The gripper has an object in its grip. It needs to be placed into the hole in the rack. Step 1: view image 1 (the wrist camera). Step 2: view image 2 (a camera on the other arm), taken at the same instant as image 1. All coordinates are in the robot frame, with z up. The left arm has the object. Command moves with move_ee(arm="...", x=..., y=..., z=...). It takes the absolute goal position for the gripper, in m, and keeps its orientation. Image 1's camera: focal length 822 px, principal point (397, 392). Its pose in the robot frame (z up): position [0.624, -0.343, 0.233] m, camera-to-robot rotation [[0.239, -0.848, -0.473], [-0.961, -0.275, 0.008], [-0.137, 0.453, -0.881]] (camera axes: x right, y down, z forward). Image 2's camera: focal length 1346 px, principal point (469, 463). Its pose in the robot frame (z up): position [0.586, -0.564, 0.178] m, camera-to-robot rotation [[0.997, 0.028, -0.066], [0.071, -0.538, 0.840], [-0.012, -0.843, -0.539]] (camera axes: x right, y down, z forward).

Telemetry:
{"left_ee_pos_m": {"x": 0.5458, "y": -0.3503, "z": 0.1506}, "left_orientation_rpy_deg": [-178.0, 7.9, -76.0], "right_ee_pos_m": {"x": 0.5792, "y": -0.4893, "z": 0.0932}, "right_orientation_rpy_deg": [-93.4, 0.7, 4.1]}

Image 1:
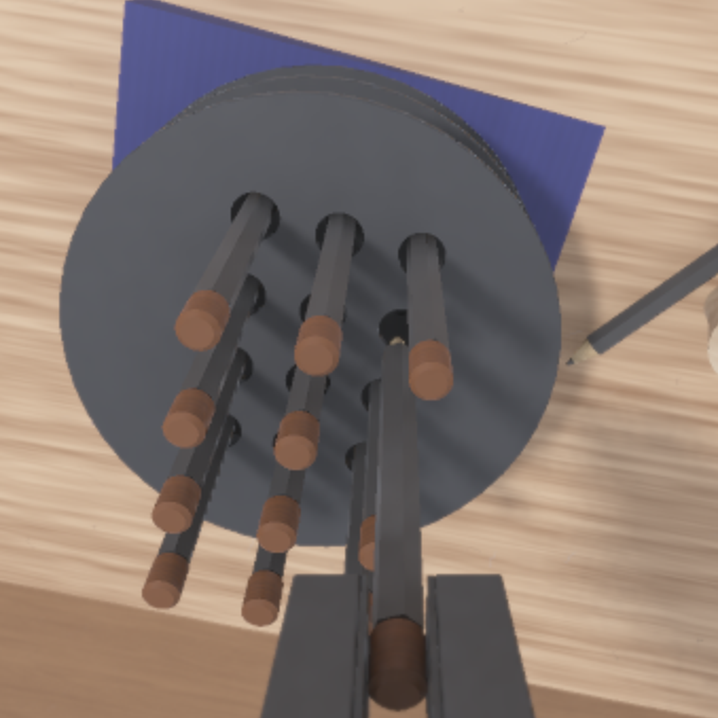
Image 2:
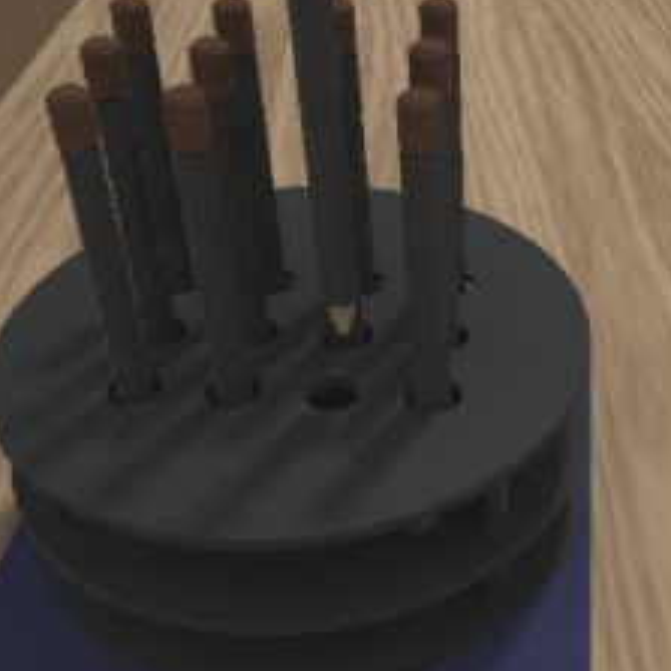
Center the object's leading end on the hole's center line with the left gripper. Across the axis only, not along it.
move_ee(arm="left", x=0.5428, y=-0.3520, z=0.1504)
